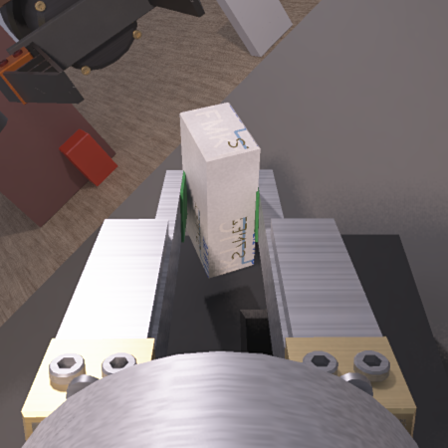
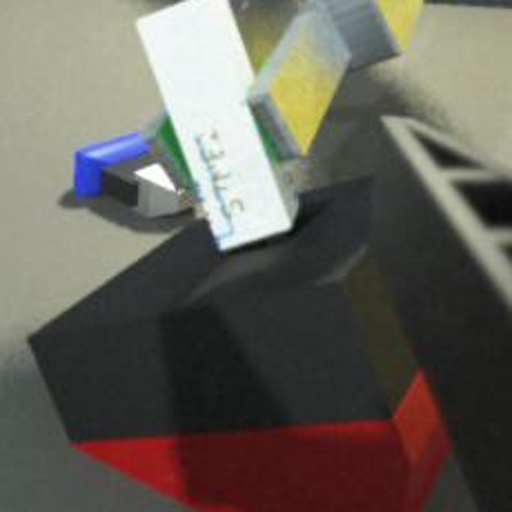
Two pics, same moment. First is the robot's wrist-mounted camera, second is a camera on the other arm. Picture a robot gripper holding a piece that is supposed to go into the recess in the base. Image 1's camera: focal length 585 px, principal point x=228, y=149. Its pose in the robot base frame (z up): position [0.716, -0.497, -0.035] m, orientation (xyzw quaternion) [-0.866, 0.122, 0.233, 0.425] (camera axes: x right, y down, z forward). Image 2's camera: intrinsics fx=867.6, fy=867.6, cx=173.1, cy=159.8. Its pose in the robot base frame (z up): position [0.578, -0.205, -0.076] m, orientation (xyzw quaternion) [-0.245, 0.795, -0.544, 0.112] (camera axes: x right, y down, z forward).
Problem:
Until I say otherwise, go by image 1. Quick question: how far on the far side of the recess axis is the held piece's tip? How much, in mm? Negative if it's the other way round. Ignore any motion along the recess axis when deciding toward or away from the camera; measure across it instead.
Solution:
33.5
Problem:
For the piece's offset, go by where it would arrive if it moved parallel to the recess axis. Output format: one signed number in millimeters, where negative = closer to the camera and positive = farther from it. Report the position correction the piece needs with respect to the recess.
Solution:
-33.5
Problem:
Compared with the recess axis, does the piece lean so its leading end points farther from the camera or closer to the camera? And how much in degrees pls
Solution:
2 degrees farther
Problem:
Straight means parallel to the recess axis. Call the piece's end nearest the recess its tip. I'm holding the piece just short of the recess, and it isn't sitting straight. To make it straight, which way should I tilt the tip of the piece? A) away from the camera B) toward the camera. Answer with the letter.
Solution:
B
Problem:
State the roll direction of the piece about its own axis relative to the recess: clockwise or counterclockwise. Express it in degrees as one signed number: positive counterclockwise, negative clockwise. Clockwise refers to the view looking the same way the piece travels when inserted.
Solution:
21
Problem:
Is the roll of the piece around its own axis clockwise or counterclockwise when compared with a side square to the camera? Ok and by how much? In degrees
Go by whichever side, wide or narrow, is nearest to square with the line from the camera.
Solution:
21 degrees counterclockwise
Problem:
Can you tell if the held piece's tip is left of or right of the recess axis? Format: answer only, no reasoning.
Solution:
left
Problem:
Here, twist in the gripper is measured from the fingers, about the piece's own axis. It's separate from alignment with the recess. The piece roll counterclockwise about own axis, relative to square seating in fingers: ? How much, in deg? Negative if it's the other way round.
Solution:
21
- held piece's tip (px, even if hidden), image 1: x=218, y=246
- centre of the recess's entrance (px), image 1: x=285, y=356
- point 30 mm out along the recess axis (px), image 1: x=293, y=291
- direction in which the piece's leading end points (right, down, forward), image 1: [-0.01, 0.77, 0.64]
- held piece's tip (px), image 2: x=262, y=227
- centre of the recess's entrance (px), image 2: x=269, y=229
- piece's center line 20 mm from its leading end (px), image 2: x=230, y=140
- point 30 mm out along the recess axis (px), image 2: x=228, y=123
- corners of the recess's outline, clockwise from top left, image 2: x=206, y=259, x=258, y=218, x=328, y=201, x=282, y=242
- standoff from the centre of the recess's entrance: 9.7 mm
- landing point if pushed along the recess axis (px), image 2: x=278, y=268
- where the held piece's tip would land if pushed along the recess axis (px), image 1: x=218, y=266
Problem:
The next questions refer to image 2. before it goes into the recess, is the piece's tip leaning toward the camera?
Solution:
yes
